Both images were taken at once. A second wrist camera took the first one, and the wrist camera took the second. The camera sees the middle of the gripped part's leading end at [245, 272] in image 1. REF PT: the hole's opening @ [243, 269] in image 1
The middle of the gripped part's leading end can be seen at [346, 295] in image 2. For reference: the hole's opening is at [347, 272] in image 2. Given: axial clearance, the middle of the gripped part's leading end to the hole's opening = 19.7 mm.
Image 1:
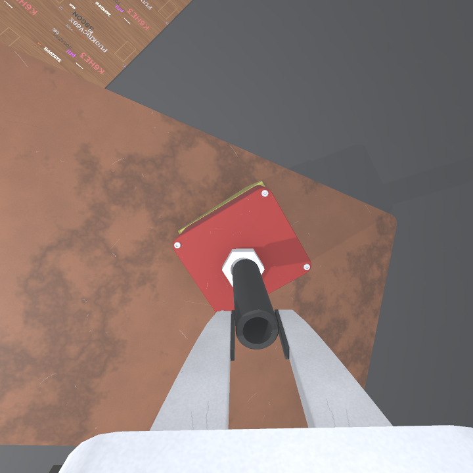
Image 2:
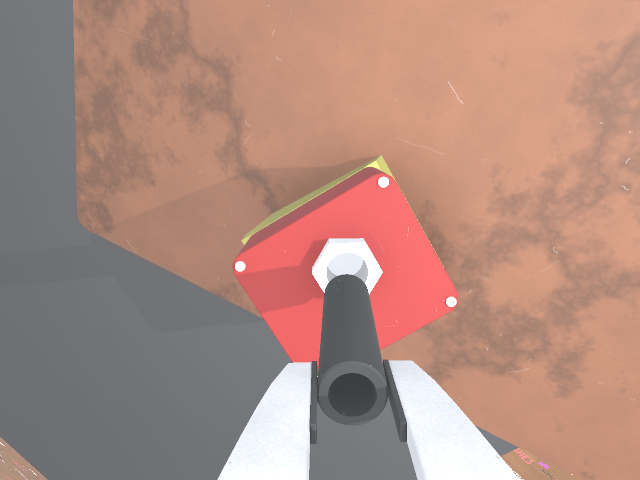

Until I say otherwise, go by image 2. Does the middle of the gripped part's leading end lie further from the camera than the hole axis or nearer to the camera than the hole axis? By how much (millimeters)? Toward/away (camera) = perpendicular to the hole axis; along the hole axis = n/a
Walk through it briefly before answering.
Image 2: leading end at [346, 295], hole at [347, 272]
Image 1: leading end at [245, 272], hole at [243, 269]
Let g be the gap along the axis, d the offset away from image 2's camera, and s the offset to the right in image 2
s ≈ -2.4 mm
In image 2 it looks 10.3 mm out along the axis: 0.29 g + 0.96 d + 0.02 s = 10.3
In image 1 it looks 1.8 mm out along the axis: 0.33 g - 0.94 d + 0.11 s = 1.8
Solving: g = 19.9 mm, d = 4.8 mm
=> further, 4.8 mm
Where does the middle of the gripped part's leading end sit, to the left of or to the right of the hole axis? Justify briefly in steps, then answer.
Leading end at [346, 295], hole at [347, 272]
Gap along the axis ≈ 19.7 mm
Pushed straight in, it lands at [344, 282]
Its miss has a component of 4.8 px to the left
Scale that way ≈ 1.99 px/mm
Offset = 4.8 / 1.99 = 2.4 mm
=> left
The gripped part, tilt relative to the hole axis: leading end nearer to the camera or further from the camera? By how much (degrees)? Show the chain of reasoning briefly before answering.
If it were straight, the gripped part would be seen about 20° from end-on
It's seen about 20° from end-on
Its back end leans 20 - 20 = 0°
=> 0 degrees
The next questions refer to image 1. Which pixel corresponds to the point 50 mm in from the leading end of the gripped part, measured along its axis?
[251, 300]
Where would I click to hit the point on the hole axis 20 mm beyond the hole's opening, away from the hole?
[243, 278]
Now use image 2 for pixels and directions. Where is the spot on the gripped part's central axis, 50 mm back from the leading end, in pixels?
[349, 343]
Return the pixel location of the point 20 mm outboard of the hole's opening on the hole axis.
[349, 285]
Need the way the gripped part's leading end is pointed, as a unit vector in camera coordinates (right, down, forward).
[0.03, -0.23, 0.97]
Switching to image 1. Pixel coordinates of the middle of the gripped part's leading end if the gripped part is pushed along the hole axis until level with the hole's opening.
[245, 263]
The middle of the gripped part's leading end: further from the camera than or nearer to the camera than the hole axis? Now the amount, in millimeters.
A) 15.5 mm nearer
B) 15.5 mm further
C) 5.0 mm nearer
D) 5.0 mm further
C
